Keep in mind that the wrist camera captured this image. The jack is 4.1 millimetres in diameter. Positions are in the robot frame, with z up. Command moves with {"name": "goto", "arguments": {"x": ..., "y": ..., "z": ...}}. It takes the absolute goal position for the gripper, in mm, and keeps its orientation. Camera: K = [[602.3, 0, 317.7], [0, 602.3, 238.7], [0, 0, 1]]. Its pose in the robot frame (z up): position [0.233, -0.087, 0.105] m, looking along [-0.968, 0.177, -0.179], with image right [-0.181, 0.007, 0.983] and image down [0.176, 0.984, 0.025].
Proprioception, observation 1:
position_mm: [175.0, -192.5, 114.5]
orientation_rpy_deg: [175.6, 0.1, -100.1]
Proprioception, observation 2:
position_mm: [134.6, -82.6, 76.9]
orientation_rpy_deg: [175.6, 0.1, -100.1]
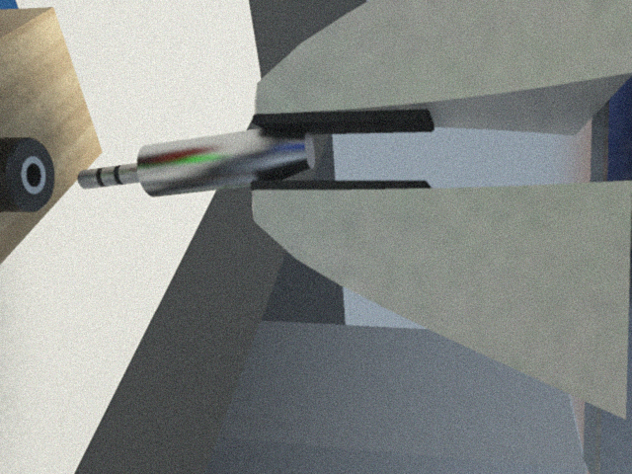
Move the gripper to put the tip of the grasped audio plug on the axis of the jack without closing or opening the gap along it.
{"name": "goto", "arguments": {"x": 141.9, "y": -84.0, "z": 76.9}}
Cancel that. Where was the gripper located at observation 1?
[175.0, -192.5, 114.5]
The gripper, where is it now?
[134.6, -82.6, 76.9]
